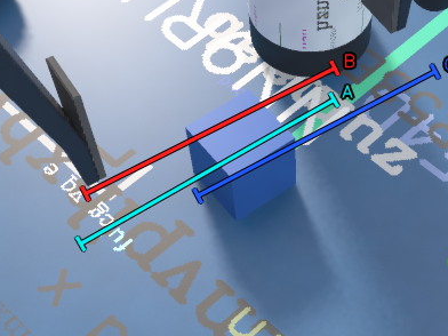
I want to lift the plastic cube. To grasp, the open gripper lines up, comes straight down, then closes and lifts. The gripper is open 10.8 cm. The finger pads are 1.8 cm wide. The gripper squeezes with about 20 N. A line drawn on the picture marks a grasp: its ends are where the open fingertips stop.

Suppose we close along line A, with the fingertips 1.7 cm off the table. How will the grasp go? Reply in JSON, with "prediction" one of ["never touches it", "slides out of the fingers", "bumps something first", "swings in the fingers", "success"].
{"prediction": "success"}
